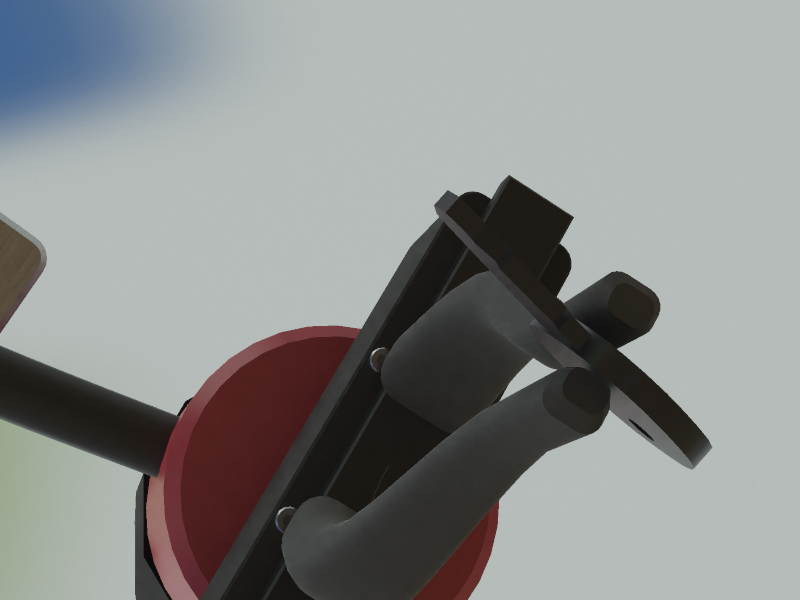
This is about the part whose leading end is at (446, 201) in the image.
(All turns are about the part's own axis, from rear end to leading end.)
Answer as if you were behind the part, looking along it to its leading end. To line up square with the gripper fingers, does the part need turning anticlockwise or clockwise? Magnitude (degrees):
Clockwise, 20°
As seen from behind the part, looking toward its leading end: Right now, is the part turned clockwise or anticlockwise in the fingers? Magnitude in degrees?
Anticlockwise, 20°
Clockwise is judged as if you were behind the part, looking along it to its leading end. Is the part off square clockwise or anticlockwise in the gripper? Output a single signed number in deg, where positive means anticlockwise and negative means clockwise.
20
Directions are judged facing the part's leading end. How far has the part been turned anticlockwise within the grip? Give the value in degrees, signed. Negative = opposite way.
-20
